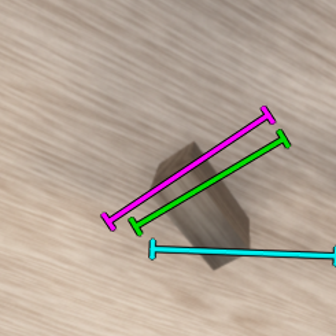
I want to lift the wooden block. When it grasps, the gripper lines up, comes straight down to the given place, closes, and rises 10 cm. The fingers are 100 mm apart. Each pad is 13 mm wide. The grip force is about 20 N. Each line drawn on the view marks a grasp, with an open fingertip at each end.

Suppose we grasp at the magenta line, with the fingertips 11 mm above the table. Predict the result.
It's held firmly, and lifts cleanly.
